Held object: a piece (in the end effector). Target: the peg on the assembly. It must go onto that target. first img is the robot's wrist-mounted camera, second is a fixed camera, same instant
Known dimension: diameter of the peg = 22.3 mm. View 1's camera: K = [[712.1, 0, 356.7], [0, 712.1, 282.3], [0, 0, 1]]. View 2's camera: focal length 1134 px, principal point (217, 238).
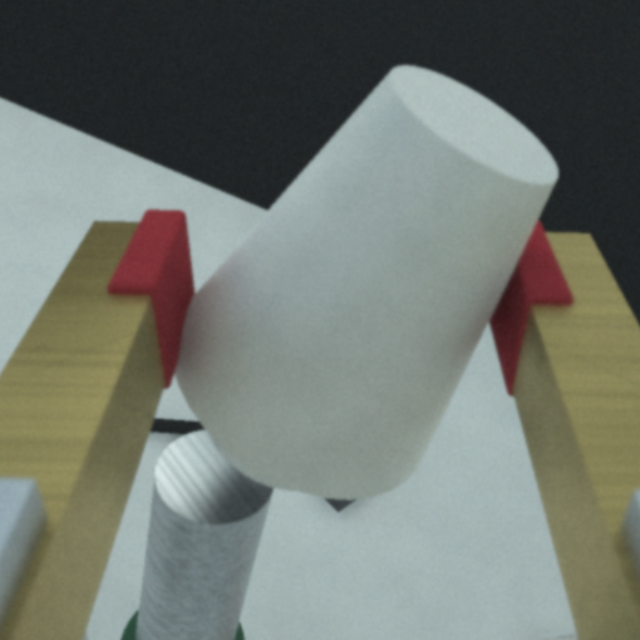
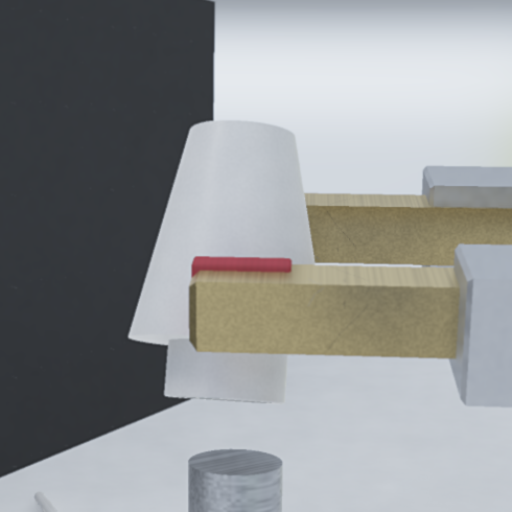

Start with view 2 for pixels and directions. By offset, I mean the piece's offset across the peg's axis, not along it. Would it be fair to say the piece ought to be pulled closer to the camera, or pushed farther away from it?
pulled
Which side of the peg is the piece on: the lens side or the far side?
the far side
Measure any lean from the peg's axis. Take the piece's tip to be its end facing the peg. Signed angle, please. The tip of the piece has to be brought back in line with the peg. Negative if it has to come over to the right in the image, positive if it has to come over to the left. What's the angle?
-3°
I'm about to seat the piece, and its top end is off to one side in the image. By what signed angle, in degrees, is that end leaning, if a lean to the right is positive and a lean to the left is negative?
3°
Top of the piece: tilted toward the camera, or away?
Away
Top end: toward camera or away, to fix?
toward
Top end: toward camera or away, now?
away
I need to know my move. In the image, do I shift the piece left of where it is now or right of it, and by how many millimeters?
Right of it, 2.8 mm
